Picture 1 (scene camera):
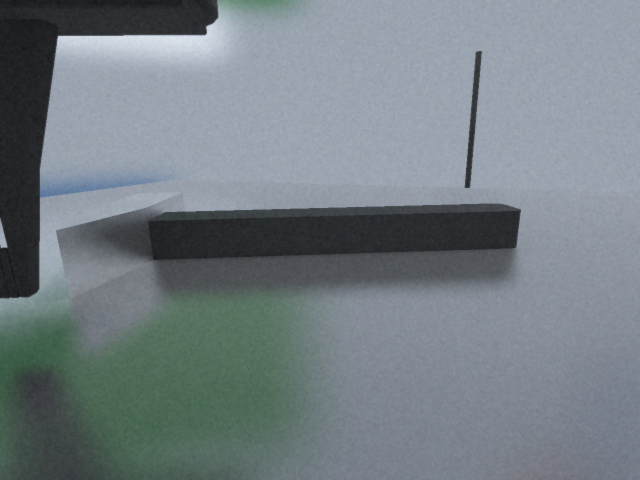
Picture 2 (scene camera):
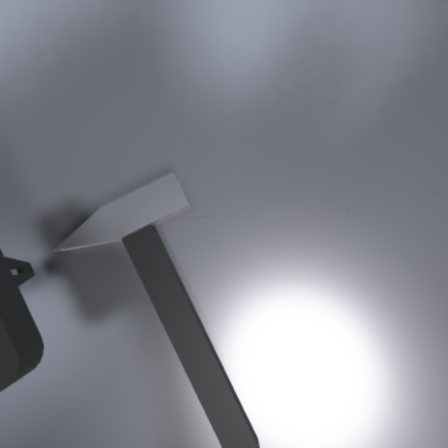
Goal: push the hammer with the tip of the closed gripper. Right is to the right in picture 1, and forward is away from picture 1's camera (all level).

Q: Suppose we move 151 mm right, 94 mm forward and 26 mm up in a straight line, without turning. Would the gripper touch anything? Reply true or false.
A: false
